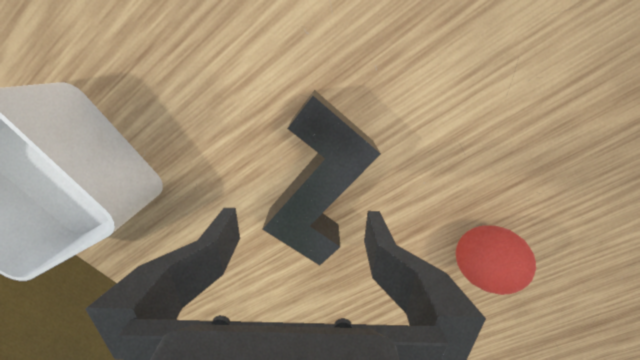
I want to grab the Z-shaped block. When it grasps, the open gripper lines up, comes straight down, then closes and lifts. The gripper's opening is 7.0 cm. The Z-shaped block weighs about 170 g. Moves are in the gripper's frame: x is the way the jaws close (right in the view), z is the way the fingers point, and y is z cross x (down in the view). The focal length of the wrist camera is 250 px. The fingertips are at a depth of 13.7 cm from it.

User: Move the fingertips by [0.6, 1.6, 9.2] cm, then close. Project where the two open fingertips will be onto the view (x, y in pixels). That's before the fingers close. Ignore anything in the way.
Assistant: [278, 178] and [355, 179]

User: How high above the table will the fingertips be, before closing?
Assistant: 0.6 cm

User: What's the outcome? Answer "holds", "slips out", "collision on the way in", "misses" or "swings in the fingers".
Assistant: holds

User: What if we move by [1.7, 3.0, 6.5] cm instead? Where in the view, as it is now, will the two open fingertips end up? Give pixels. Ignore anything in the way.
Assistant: [286, 207] and [370, 209]

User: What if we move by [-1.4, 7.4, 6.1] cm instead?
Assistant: [254, 250] and [332, 252]

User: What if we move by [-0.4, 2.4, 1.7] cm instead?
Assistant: [245, 238] and [352, 240]

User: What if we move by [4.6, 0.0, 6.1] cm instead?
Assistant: [321, 178] and [413, 179]

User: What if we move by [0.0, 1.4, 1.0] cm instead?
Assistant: [245, 232] and [360, 235]

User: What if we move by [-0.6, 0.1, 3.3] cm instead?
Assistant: [245, 195] and [349, 198]

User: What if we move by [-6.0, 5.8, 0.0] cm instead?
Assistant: [158, 295] and [265, 298]

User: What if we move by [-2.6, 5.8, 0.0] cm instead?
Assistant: [209, 296] and [317, 298]
